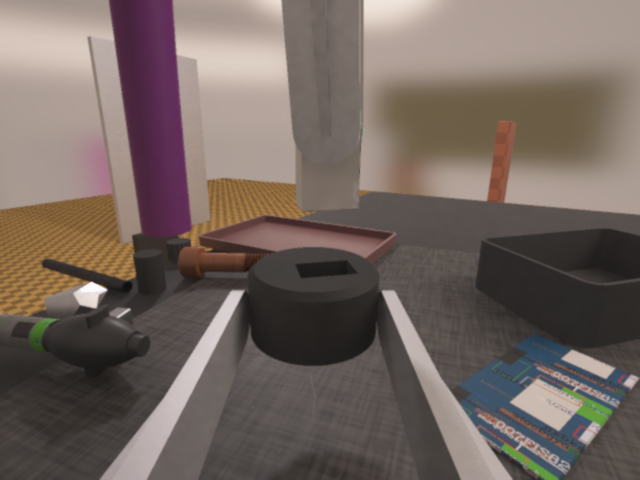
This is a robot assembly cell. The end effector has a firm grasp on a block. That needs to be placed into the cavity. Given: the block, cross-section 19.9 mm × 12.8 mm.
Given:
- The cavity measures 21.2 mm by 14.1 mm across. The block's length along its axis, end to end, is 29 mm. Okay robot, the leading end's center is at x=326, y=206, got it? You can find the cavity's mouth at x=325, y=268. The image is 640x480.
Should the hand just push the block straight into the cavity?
Yes. It's lined up and straight, so guide it straight in.
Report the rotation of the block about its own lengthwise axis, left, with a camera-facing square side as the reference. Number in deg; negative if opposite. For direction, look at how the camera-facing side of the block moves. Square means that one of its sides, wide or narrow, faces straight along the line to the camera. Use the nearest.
-14
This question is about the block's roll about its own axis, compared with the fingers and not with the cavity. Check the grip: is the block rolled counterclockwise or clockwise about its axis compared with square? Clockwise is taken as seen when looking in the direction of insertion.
Counterclockwise
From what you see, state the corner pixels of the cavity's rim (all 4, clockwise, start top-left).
x=294, y=263, x=347, y=260, x=358, y=273, x=300, y=278
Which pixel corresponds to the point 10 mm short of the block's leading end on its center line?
x=326, y=178
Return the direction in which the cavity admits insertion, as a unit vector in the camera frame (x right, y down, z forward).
[-0.01, 0.95, 0.31]
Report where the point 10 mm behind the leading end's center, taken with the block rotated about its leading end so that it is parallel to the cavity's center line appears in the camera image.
x=326, y=178
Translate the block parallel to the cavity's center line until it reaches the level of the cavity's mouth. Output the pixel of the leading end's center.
x=325, y=268
